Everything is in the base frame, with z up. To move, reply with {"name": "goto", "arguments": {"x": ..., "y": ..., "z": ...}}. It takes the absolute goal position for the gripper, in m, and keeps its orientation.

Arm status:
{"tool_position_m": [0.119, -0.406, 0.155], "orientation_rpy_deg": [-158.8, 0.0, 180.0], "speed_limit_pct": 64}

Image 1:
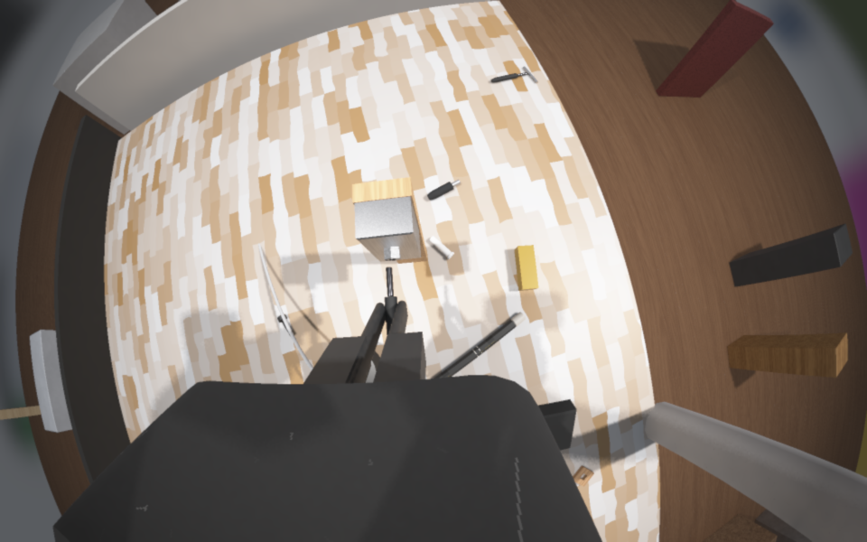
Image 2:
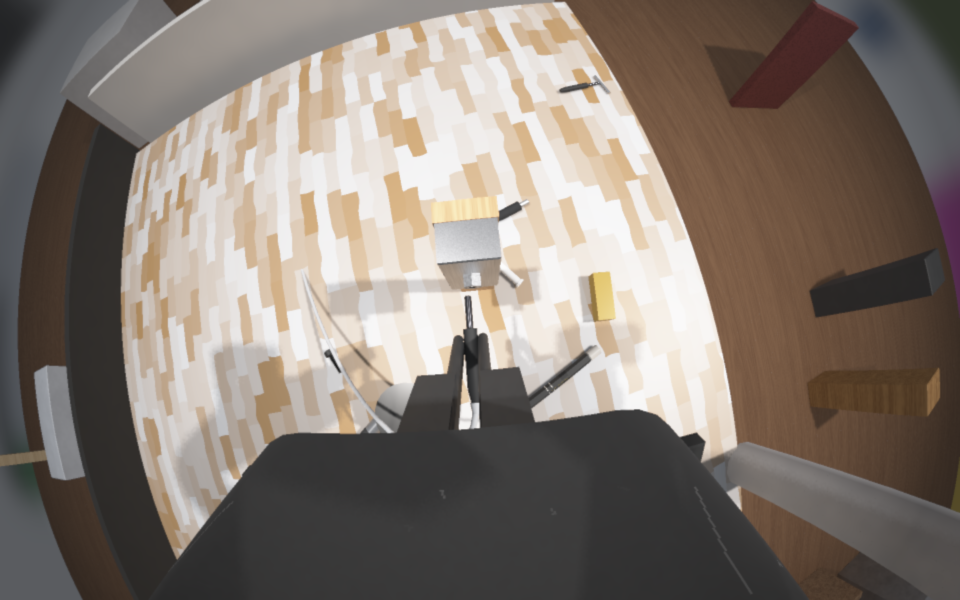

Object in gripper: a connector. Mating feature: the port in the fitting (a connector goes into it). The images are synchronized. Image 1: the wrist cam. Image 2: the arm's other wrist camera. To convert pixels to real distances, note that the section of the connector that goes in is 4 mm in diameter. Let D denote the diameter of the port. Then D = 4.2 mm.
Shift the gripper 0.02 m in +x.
{"name": "goto", "arguments": {"x": 0.139, "y": -0.406, "z": 0.155}}
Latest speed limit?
64%
